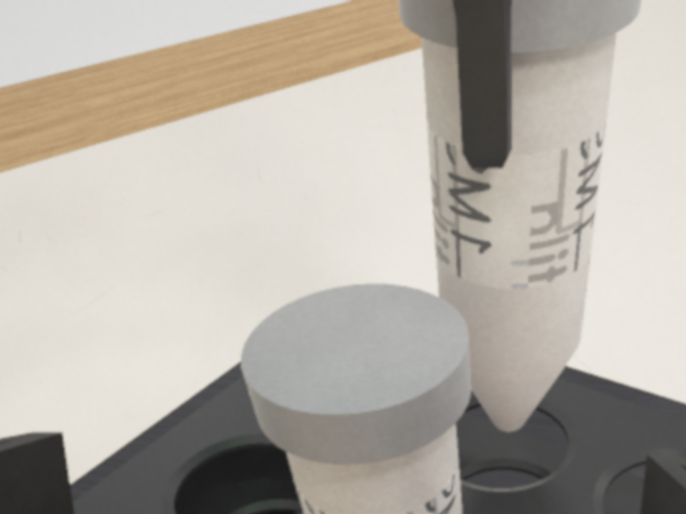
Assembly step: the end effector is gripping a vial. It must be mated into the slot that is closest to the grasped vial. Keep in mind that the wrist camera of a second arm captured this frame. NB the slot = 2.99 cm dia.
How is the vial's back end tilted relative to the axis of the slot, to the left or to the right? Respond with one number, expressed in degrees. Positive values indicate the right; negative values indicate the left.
+1

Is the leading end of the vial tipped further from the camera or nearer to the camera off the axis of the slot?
Further

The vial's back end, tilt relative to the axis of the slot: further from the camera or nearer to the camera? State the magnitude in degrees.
Nearer, 5°

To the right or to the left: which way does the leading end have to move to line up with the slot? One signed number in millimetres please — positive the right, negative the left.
-2

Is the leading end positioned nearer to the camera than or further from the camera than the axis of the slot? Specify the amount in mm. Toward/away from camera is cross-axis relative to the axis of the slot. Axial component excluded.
Further, 2 mm

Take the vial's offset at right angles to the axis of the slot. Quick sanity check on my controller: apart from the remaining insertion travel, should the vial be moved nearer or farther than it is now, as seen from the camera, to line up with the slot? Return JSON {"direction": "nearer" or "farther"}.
{"direction": "nearer"}
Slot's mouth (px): [502, 437]
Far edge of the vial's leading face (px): [508, 409]
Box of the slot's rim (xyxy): [436, 396, 568, 484]
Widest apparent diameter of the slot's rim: 133 px
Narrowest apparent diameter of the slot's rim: 88 px
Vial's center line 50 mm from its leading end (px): [513, 213]
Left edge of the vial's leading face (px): [493, 420]
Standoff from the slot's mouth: 4 mm
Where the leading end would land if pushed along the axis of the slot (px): [508, 433]
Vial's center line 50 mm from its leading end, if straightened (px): [508, 201]
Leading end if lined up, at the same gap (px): [501, 425]
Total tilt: 5°
